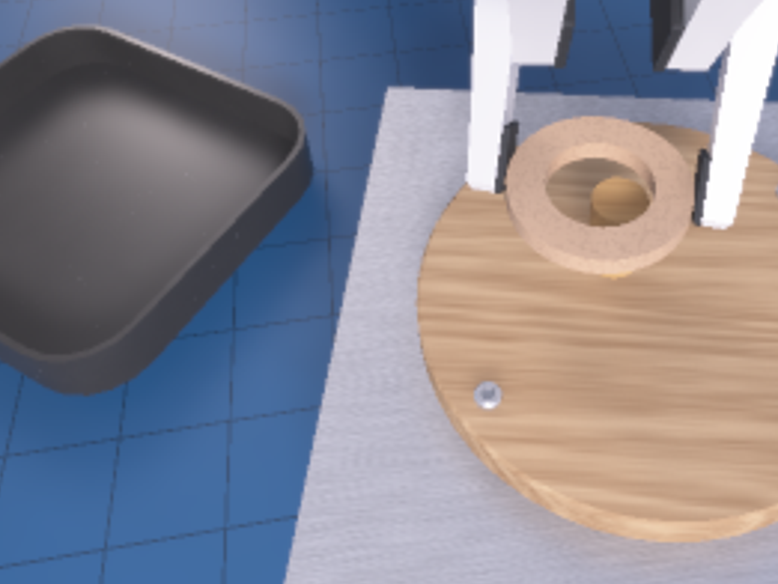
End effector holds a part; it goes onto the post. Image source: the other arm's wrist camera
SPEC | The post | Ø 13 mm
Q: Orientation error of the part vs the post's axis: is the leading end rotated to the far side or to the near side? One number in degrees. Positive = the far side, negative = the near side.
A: 0.0
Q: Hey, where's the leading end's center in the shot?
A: (598,198)
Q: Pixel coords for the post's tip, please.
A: (620,199)
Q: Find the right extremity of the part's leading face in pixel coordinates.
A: (691,211)
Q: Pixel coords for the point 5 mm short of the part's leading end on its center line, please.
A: (600,183)
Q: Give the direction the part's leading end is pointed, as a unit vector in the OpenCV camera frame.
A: [-0.01, 0.69, 0.72]
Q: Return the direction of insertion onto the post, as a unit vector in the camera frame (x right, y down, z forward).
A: [-0.01, 0.69, 0.72]
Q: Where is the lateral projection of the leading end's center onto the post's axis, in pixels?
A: (621,193)
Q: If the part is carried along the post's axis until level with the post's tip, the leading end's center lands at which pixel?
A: (597,203)
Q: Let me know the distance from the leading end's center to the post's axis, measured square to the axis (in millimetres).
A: 5 mm
